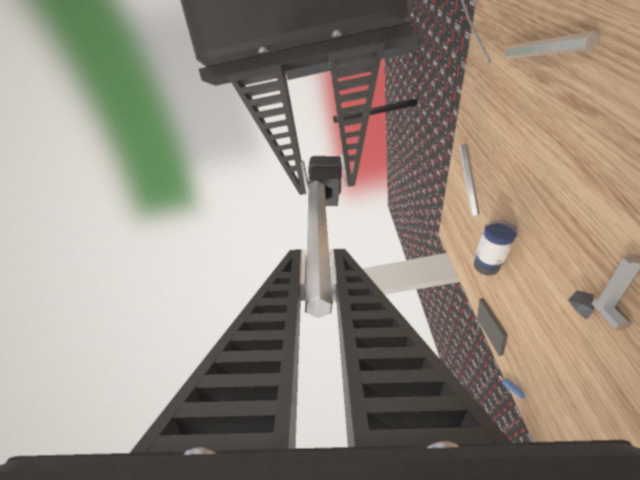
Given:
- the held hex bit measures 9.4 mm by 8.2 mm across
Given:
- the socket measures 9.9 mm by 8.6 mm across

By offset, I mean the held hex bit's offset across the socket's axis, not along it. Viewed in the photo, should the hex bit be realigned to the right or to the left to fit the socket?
Right

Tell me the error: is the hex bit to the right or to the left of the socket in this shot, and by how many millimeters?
To the left, 4.5 millimeters

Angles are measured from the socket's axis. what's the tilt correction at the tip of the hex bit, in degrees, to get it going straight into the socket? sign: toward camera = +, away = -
+8°

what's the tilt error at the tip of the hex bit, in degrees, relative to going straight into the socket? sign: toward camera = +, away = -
-8°

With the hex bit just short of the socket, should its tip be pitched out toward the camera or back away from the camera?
Out toward the camera

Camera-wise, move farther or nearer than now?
Farther

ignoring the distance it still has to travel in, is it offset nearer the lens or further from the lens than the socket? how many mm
nearer the lens, 4.6 mm

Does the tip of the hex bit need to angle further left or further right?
Further right

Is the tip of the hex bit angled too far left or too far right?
Too far left

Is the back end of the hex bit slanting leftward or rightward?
It slants rightward.
